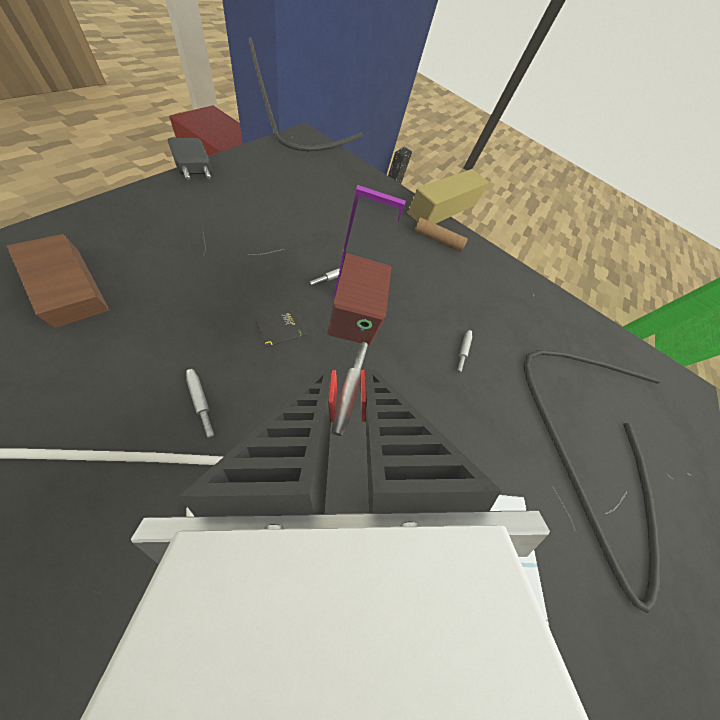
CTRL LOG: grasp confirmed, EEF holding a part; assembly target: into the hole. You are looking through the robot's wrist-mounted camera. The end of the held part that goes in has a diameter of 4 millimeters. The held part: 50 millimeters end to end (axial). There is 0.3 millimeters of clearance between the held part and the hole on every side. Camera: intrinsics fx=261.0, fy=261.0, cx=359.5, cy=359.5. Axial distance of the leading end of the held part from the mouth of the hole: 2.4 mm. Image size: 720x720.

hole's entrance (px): [364, 324]
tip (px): [364, 343]
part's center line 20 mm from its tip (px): [354, 375]
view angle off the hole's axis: 53°
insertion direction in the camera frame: [0.14, -0.87, 0.48]
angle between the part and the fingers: 28°
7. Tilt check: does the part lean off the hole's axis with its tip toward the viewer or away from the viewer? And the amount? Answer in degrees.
away, 2°
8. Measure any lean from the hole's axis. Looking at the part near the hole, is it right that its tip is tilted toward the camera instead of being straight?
No
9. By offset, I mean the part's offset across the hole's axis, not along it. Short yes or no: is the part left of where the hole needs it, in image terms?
No
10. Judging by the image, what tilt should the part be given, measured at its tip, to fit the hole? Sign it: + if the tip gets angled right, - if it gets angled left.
-7°
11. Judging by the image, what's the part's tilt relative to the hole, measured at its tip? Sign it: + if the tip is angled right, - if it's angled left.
7°
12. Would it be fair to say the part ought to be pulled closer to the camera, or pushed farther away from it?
pulled
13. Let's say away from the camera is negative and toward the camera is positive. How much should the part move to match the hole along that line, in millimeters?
+13.7 mm
